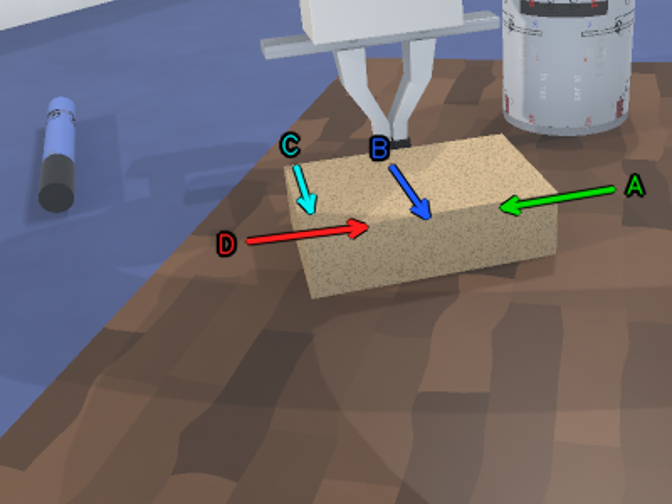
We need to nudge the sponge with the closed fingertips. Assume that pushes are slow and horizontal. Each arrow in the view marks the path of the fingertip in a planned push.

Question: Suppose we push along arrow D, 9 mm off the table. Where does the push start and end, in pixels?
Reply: From (248, 241) to (364, 227)

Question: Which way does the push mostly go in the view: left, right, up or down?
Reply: right

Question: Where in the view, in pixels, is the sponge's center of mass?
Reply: (415, 208)

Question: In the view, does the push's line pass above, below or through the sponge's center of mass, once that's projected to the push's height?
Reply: Through it

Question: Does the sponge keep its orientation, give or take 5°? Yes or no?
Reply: Yes
